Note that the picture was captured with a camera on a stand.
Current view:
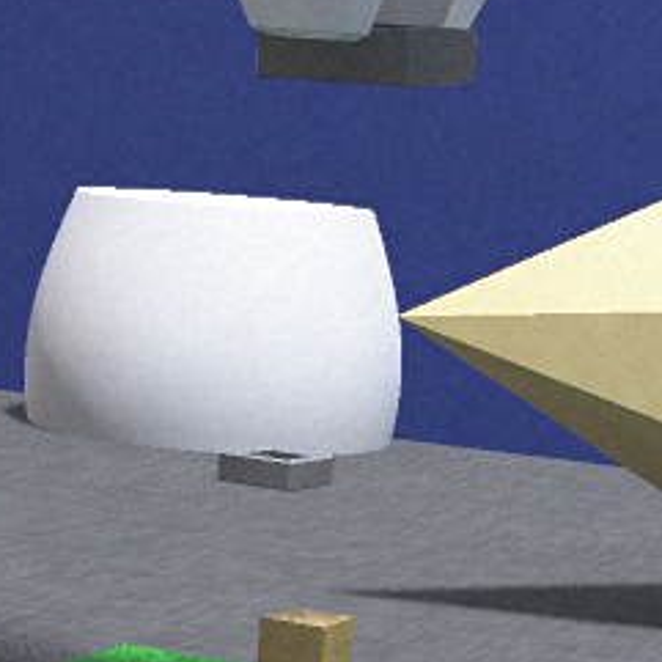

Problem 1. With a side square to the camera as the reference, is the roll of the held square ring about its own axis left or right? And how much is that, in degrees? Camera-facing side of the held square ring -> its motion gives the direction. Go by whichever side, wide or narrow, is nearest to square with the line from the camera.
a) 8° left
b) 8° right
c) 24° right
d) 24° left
d
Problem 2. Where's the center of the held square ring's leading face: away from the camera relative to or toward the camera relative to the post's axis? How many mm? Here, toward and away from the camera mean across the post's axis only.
away, 1 mm
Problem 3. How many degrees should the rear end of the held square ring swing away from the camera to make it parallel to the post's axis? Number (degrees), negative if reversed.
3
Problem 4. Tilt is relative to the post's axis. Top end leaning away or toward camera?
toward
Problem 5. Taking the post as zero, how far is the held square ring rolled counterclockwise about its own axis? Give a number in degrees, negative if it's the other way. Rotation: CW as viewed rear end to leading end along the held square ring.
0
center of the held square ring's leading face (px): (365, 80)
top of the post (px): (307, 617)
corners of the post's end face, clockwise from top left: (260, 616), (291, 607), (354, 617), (324, 627)
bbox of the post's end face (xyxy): [260, 607, 354, 627]
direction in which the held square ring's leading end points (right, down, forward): [-0.05, 0.98, 0.21]
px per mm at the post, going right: 8.8
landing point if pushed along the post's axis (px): (323, 617)
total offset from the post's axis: 2 mm
